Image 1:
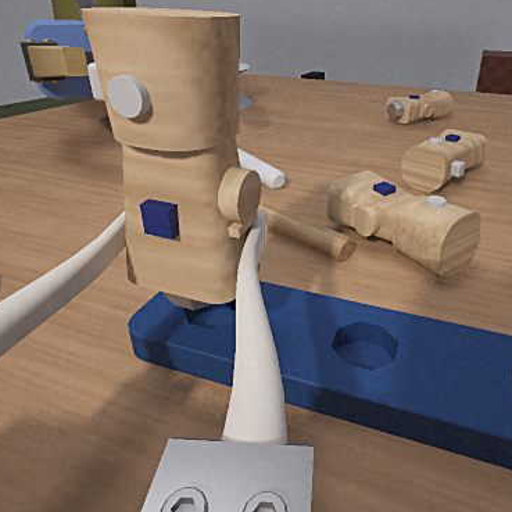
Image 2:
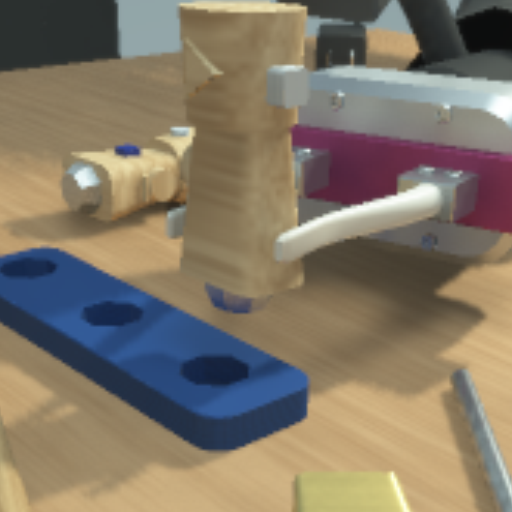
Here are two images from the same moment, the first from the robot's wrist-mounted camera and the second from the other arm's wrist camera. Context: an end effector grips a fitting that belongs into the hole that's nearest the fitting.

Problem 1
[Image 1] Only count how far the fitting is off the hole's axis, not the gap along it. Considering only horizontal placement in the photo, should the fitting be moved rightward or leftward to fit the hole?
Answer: It should be moved rightward.
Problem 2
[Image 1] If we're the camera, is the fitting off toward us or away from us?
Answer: toward us
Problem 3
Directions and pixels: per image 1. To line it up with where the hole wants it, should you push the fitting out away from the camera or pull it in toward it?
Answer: Push out
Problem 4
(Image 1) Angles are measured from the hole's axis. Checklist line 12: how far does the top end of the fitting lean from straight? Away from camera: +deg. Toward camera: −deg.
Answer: -2°
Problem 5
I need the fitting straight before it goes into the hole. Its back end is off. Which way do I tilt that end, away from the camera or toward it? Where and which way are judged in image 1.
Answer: Away from the camera.
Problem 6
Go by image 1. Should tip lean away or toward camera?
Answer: toward
